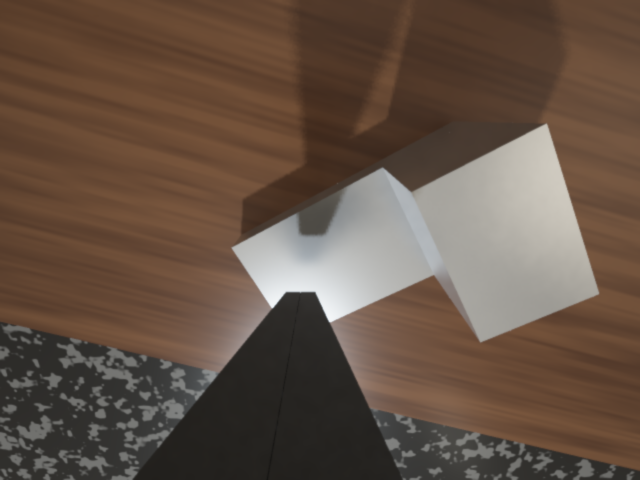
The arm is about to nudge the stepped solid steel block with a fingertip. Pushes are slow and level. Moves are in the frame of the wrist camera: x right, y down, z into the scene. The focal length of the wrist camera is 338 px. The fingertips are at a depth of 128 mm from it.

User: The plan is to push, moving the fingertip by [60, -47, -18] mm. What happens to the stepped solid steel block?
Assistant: It slides, and turns clockwise by about 20° (seen from above).

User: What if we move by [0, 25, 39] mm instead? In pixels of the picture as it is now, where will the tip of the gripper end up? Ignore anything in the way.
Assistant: [305, 336]

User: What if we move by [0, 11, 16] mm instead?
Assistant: [303, 318]
